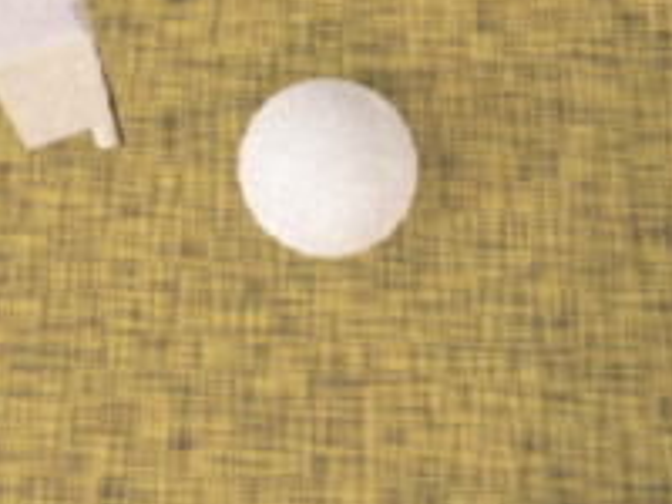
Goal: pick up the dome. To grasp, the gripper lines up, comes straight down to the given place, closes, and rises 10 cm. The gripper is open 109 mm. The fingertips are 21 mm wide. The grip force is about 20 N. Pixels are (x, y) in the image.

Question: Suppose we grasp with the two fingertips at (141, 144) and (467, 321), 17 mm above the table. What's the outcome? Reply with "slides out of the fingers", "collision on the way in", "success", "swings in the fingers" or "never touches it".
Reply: slides out of the fingers
